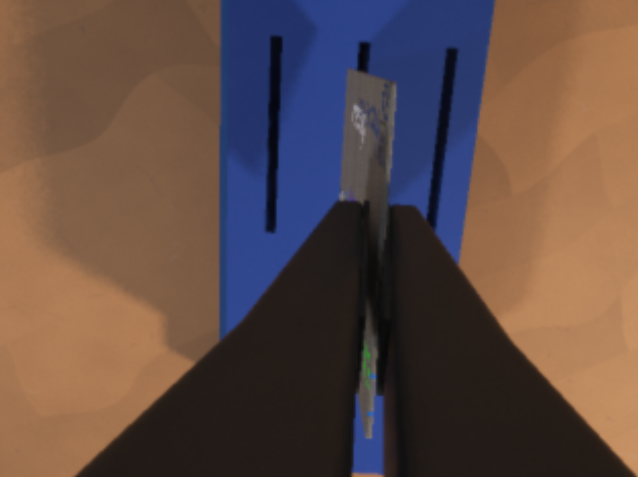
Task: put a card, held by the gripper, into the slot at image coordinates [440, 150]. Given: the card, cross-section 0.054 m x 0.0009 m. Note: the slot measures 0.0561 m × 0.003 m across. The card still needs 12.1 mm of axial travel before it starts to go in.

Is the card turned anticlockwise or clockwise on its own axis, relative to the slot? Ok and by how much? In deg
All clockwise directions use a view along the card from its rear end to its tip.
0.0°

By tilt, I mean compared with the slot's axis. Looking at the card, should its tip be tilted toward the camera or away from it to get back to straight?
toward

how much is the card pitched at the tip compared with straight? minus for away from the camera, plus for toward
-10.4°

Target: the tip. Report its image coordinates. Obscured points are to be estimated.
(342,173)

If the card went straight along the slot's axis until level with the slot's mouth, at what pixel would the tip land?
(343,157)

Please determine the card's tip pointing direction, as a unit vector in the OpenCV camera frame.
[-0.08, -0.18, 0.98]

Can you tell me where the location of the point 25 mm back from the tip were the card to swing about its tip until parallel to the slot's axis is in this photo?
(342,211)

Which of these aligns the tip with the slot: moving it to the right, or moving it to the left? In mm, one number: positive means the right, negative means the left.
27

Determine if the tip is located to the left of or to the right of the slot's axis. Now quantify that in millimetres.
left, 27 mm

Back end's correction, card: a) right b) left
b

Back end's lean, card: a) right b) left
a

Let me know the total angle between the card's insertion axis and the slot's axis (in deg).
12.0°

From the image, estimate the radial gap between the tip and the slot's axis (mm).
27 mm
